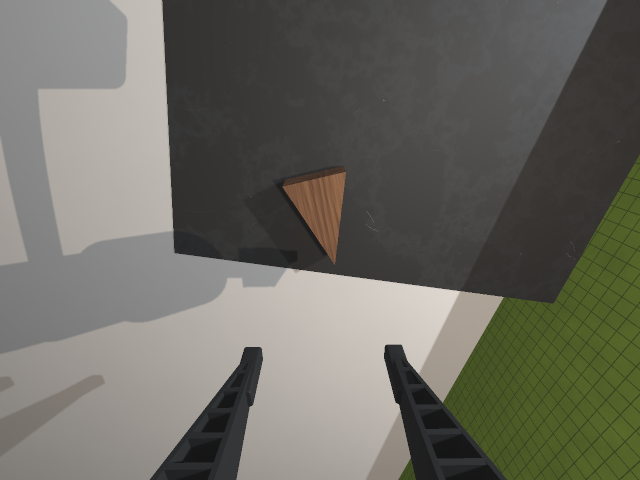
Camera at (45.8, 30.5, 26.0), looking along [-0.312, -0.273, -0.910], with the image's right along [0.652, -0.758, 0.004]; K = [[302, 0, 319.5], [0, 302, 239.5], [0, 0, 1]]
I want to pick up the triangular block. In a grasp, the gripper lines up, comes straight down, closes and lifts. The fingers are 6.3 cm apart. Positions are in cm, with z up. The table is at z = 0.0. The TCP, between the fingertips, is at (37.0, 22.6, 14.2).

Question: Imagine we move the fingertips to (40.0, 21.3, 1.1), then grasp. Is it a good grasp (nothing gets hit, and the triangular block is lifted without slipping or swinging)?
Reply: No.
